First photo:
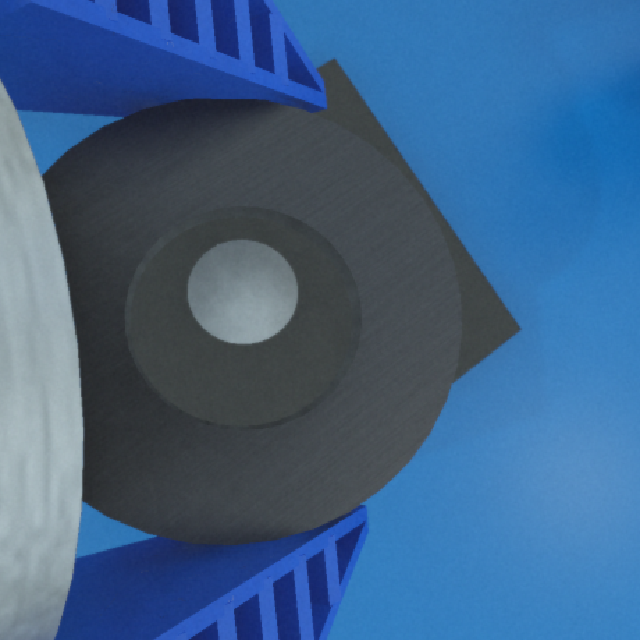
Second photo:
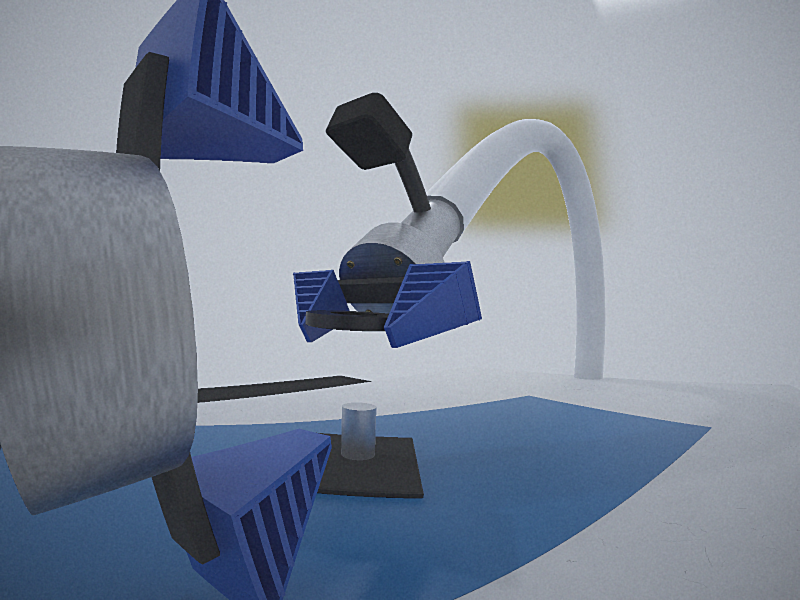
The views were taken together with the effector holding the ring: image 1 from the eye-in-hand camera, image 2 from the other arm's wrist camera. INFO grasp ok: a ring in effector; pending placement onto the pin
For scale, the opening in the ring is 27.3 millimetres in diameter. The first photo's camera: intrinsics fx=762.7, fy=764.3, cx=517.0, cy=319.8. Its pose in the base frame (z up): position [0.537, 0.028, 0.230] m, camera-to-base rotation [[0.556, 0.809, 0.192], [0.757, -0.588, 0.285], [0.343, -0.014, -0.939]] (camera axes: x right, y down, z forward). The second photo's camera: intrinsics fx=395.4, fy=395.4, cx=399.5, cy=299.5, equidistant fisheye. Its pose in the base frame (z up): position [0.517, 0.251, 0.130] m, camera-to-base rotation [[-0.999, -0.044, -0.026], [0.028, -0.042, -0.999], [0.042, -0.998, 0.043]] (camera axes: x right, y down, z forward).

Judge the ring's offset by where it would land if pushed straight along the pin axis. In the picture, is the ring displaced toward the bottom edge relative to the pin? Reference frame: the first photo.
Yes
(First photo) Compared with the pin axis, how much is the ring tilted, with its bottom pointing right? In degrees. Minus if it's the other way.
-2.4
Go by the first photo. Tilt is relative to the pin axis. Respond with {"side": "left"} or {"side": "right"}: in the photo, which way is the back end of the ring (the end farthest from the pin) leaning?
{"side": "right"}
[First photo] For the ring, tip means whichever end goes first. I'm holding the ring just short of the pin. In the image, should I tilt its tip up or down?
Up
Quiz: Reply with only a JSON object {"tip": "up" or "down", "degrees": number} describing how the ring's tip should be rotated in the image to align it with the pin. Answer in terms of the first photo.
{"tip": "up", "degrees": 2.4}
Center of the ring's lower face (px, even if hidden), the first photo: (246, 320)
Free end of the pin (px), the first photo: (243, 291)
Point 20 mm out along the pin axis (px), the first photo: (244, 285)
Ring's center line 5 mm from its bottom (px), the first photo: (248, 318)
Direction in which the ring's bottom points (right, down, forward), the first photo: [-0.38, 0.05, 0.92]
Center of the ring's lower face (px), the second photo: (353, 326)
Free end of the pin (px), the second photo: (359, 406)
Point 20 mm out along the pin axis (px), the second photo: (360, 371)
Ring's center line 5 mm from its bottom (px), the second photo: (354, 317)
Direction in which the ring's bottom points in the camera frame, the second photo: [-0.05, 1.00, 0.02]
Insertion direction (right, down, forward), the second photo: [-0.04, 1.00, -0.04]
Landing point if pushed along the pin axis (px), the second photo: (351, 404)
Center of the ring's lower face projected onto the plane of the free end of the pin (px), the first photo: (244, 323)
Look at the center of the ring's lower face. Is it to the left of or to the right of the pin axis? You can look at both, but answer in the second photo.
Left
